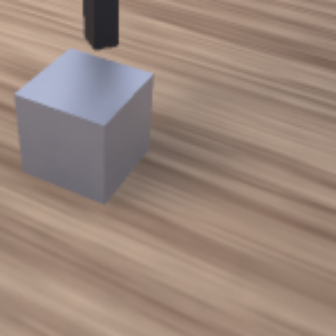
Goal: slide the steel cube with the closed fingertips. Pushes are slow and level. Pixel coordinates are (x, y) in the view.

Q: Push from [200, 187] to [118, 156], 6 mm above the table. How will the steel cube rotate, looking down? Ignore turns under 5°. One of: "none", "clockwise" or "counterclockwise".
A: none
